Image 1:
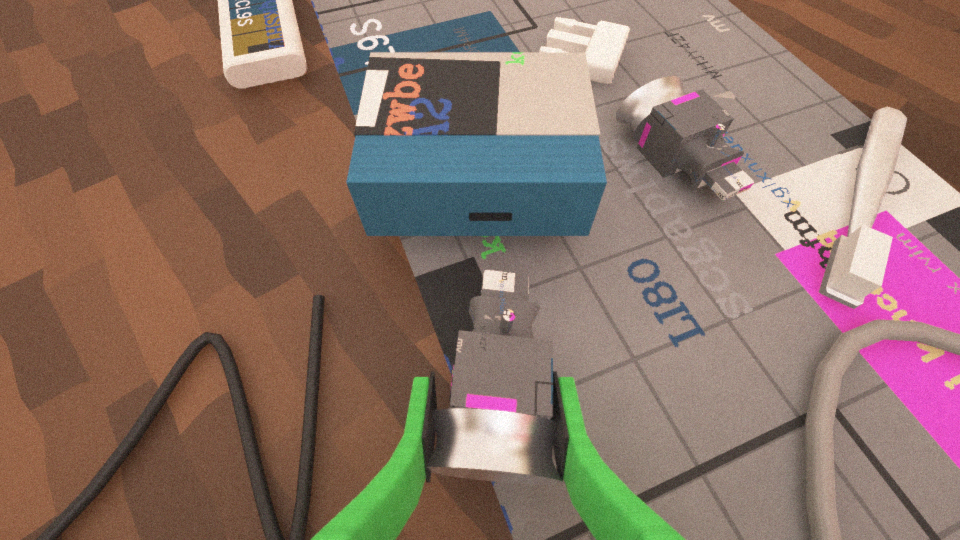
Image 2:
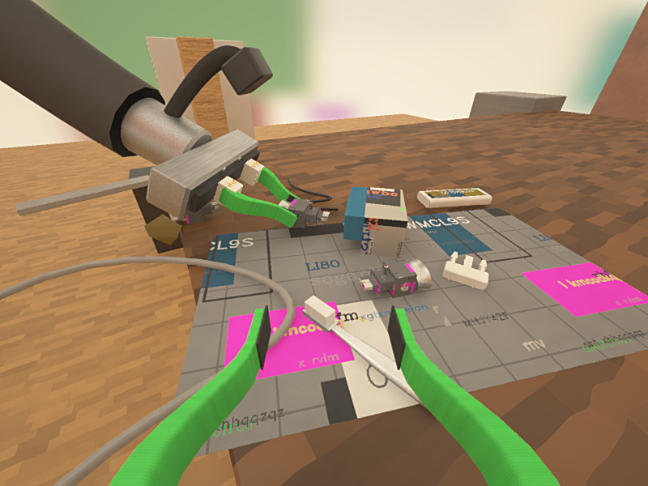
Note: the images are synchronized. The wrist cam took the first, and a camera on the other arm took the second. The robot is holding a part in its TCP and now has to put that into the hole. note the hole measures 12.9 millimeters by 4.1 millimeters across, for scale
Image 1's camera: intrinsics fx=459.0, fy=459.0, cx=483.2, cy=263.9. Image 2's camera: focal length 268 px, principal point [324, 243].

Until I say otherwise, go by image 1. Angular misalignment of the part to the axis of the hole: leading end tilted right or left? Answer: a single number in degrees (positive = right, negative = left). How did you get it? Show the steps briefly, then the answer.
Leading end at [506, 275]
50 mm back along its center line: [492, 467]
If it were straight, that would be at [511, 468]
The difference has a component of 18.7 px left
At about 4.43 px/mm, that's 18.7 / 4.43 = 4.2 mm
Its tail end leans asin(4.2 / 50) = 5° that way, so its leading end points right
Answer: 5
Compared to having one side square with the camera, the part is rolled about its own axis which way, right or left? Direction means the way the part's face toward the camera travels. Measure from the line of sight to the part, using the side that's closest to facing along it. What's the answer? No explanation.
right
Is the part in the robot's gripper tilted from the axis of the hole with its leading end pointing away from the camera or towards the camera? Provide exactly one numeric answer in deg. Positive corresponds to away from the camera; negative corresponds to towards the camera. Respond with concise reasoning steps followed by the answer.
If it were straight, the part would be seen about 61° from end-on
It's seen about 60° from end-on
Its tail end leans 61 - 60 = 1° towards the camera, so its leading end points away from the camera
Answer: 1
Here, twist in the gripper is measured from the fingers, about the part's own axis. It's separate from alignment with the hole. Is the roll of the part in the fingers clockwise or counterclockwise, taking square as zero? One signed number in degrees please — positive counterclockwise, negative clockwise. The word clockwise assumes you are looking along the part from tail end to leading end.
-5
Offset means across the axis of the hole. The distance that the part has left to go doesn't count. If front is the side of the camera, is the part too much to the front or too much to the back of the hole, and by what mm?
Too much to the back, 2.4 mm.
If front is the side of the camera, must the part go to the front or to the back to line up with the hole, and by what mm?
To the front, 2.4 mm.
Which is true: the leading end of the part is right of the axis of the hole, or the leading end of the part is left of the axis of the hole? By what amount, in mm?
4.2 mm right
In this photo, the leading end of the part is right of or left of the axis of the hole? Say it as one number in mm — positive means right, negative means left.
4.2
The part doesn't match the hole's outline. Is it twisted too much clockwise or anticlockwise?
clockwise
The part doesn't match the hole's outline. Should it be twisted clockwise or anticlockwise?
anticlockwise
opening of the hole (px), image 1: [490, 216]
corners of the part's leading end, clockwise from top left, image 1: [485, 269], [528, 274], [526, 281], [484, 276]
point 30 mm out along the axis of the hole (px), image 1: [491, 308]
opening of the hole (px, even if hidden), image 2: [347, 214]
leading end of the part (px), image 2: [328, 216]
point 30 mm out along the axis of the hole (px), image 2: [318, 212]
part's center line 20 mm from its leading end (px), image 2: [309, 214]
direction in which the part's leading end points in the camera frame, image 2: [0.97, 0.15, -0.20]
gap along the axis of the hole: 18.8 mm
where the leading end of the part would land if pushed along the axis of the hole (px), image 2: [346, 218]
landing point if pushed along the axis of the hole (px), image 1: [504, 221]
